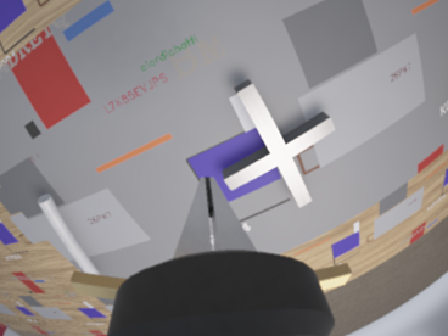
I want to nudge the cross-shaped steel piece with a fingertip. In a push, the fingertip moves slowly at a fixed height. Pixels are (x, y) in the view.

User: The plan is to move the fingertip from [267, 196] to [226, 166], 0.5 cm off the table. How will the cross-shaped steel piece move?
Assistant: It slides, and turns clockwise by about 20° (seen from above).
